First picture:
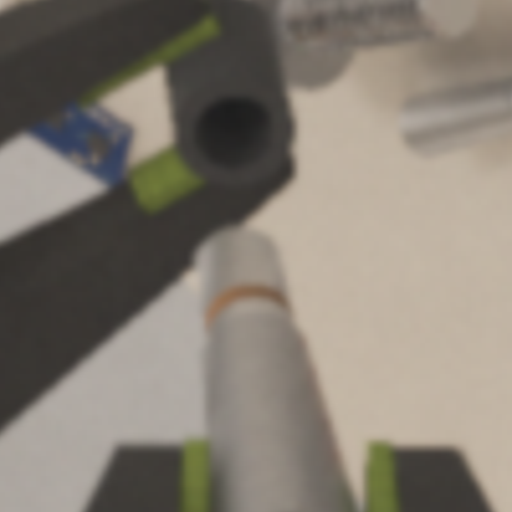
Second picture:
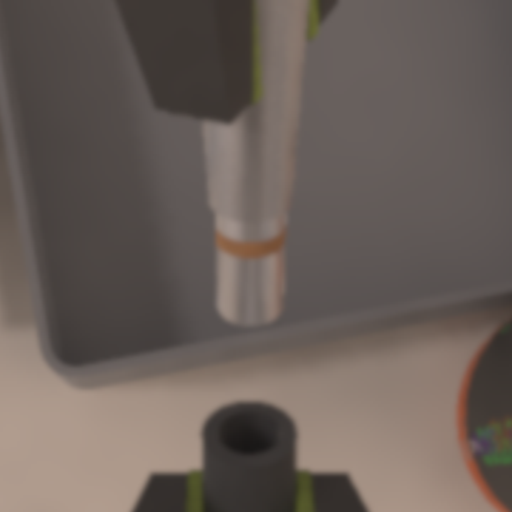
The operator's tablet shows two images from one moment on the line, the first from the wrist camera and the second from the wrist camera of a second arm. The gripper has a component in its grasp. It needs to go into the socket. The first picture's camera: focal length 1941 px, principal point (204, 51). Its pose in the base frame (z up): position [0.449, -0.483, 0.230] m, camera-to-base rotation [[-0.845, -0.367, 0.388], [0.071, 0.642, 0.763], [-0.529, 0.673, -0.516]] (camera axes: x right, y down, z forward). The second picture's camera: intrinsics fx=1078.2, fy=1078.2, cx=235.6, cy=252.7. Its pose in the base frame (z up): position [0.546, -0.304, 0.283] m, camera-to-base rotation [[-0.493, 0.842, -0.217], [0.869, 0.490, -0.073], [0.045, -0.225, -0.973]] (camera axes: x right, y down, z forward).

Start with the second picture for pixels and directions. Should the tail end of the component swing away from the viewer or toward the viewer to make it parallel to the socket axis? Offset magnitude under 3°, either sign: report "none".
none

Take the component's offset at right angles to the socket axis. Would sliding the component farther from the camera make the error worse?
No

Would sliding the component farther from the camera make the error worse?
No
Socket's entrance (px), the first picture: (234, 132)
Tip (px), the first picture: (238, 260)
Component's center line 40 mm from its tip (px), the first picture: (283, 510)
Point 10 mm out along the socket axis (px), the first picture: (243, 176)
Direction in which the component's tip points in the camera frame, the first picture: [-0.08, -0.46, 0.88]
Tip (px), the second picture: (250, 307)
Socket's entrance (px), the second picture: (249, 432)
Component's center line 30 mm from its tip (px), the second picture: (250, 110)
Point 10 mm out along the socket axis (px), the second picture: (249, 382)
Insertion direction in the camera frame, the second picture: [0.01, 0.84, 0.55]
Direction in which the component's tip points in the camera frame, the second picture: [0.01, 0.84, 0.55]
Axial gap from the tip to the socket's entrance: 26 mm
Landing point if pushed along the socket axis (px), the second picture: (250, 443)
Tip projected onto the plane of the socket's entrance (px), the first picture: (217, 141)

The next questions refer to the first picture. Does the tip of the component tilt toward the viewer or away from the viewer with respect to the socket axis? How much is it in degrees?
0.0°
